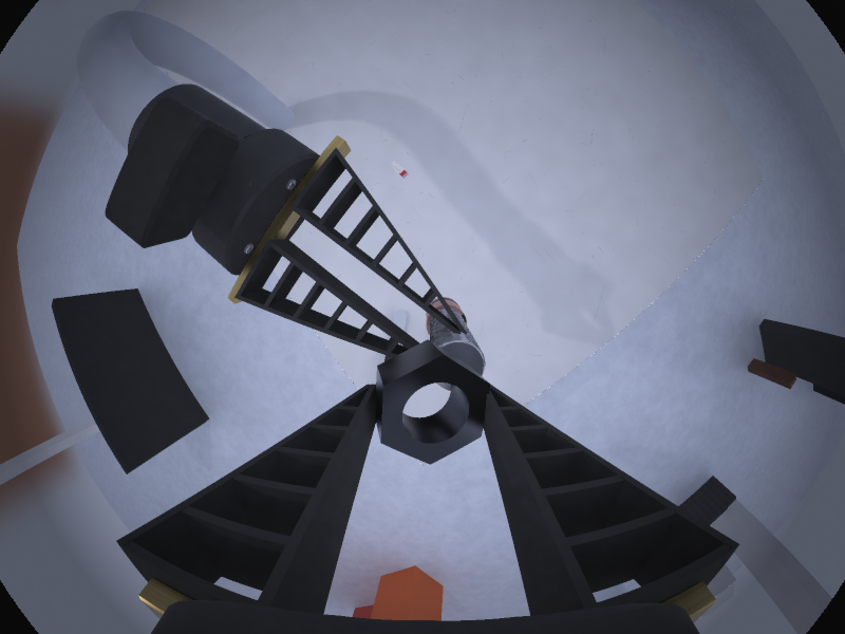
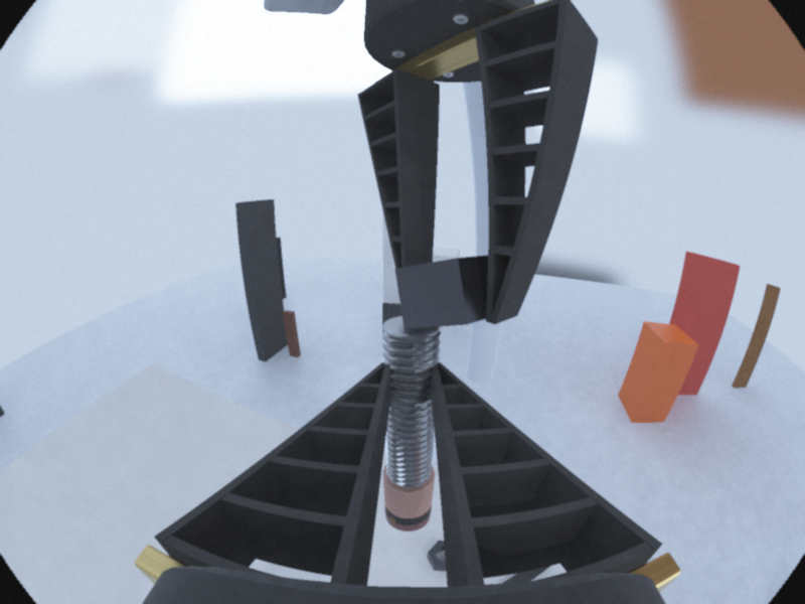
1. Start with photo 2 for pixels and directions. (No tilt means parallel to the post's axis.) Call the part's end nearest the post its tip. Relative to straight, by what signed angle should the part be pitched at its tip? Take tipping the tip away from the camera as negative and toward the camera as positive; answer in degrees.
-11°

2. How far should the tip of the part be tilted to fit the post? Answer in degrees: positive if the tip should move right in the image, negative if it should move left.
-10°

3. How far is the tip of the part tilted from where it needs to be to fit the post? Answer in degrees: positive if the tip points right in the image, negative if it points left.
+10°

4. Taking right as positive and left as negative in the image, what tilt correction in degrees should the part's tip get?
-10°

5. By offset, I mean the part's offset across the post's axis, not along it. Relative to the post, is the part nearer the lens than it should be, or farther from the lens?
Nearer

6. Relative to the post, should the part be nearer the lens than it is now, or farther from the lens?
Farther

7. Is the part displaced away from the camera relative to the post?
No

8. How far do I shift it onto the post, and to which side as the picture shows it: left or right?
16.4 mm to the left
